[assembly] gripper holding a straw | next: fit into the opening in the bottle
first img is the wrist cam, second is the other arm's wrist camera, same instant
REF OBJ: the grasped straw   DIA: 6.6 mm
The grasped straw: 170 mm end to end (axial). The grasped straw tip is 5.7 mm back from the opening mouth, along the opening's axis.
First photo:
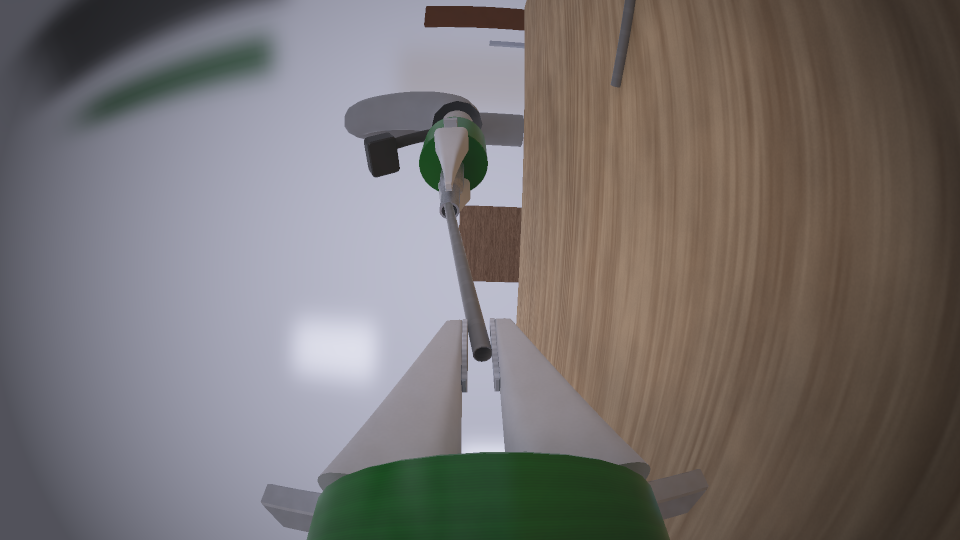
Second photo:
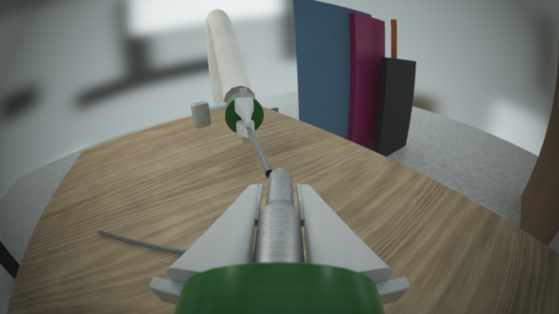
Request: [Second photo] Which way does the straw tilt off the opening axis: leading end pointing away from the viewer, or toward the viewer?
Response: Toward
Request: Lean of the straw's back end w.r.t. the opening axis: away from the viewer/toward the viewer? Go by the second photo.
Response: Away
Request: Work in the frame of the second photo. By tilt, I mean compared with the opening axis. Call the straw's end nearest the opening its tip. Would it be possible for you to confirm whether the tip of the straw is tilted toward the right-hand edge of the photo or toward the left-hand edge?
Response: It is tilted toward the right-hand edge.
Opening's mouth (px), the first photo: [449, 210]
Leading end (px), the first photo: [448, 206]
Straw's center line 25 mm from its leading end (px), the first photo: [450, 216]
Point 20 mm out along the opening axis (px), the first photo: [448, 225]
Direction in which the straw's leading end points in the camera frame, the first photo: [-0.14, -0.44, 0.89]
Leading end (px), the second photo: [269, 173]
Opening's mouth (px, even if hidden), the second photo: [280, 178]
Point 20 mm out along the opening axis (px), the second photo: [280, 163]
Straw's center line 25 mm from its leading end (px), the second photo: [263, 161]
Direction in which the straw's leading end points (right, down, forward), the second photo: [0.23, 0.32, -0.92]
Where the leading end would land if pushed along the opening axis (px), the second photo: [269, 178]
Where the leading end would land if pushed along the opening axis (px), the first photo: [448, 202]
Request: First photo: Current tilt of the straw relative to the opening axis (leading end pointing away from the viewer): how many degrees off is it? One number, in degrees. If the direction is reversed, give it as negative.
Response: 15.1
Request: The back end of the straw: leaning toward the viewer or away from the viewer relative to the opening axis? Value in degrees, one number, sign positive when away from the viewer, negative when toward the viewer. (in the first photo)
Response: -15.1
